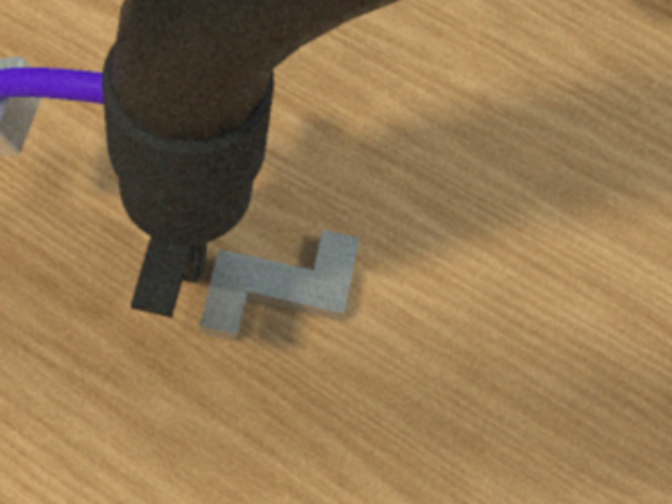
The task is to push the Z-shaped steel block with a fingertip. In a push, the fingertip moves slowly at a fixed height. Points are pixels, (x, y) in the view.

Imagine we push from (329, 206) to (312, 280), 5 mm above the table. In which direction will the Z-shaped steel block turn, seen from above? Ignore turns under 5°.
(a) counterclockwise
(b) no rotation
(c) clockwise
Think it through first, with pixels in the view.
In the view, it goes mostly down.
The center of mass is at (280, 285).
The push's line passes right of the center of mass.
Pushing down, right of the center of mass, turns it clockwise.
Answer: c
